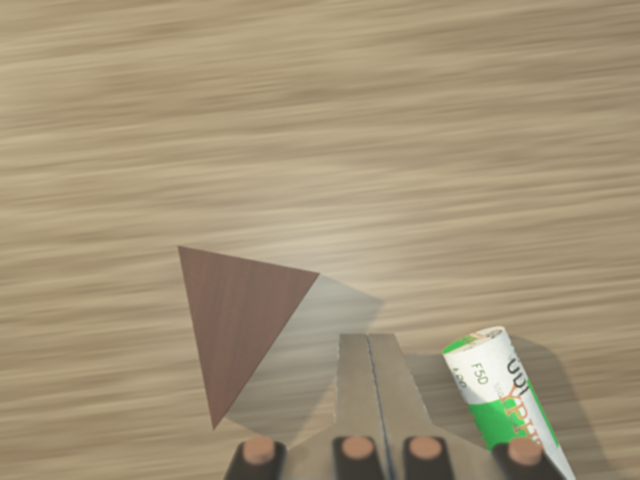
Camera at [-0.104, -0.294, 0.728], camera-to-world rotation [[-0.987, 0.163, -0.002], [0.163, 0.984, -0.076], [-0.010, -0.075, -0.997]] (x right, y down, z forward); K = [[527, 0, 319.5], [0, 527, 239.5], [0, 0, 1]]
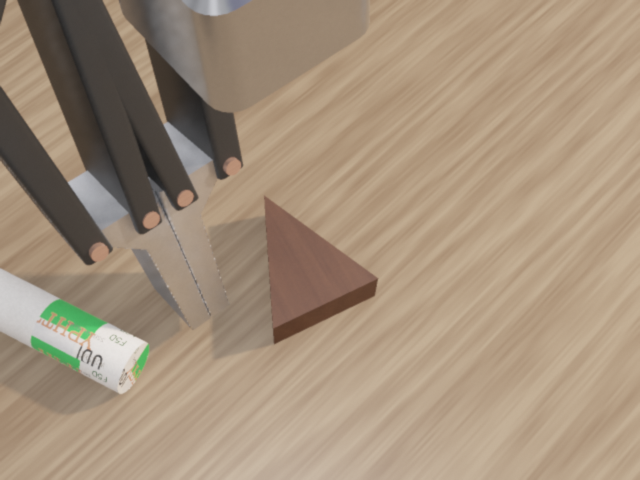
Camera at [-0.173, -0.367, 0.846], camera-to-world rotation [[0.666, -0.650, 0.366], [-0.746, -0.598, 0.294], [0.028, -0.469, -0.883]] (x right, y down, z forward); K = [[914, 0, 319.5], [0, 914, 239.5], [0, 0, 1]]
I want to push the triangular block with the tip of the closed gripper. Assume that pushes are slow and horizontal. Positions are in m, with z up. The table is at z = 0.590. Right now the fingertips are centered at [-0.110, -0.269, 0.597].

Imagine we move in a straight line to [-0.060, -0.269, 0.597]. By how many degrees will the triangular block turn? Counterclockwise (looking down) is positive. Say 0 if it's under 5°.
-40

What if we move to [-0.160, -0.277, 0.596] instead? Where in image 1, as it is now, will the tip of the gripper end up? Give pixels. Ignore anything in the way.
[560, 310]
